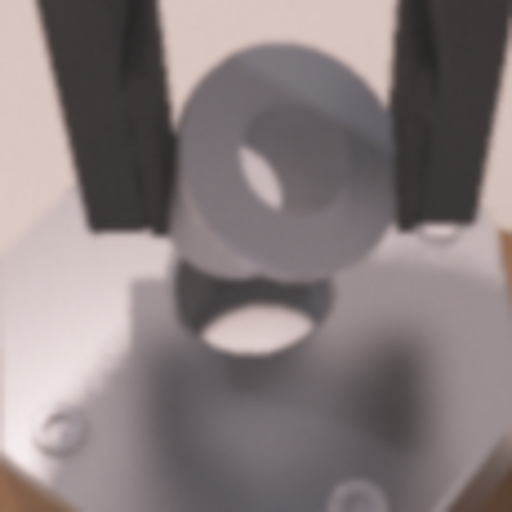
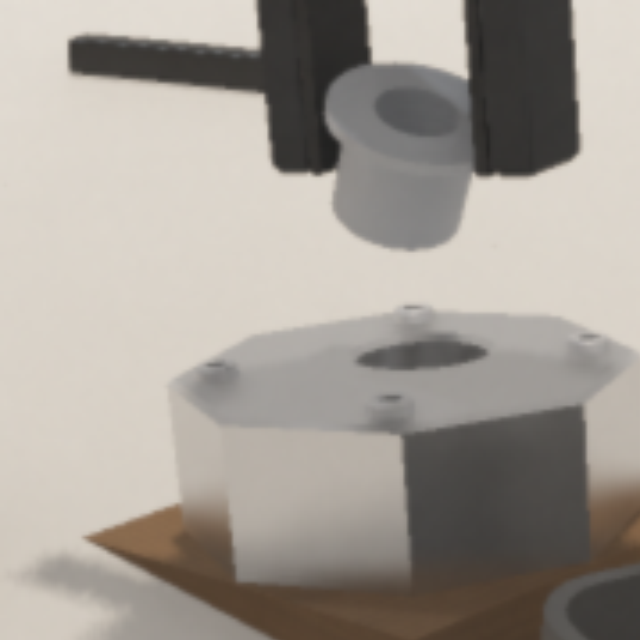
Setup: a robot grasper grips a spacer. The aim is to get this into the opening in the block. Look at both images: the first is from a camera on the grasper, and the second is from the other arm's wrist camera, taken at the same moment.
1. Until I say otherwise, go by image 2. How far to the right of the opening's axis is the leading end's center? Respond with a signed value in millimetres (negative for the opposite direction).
-2
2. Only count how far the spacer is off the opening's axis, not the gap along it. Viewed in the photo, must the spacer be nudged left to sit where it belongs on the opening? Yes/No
No
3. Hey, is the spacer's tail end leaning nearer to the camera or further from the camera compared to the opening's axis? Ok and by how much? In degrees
27° nearer
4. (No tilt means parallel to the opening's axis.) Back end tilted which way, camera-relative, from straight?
Toward the camera.
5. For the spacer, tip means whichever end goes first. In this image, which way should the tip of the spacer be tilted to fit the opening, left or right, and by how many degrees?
Right, 13 degrees
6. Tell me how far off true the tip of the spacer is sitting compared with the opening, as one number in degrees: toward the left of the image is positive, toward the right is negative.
13°
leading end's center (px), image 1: (231, 196)
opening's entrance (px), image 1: (252, 276)
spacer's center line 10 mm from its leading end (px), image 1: (265, 175)
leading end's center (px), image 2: (396, 210)
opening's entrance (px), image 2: (421, 350)
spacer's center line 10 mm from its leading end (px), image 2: (408, 156)
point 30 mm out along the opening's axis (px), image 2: (406, 154)
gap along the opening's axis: 22 mm
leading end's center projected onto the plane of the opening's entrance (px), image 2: (407, 351)
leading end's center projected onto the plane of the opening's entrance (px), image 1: (237, 284)
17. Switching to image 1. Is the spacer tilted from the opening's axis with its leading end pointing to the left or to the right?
left
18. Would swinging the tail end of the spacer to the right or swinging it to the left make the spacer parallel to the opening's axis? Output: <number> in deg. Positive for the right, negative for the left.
-23
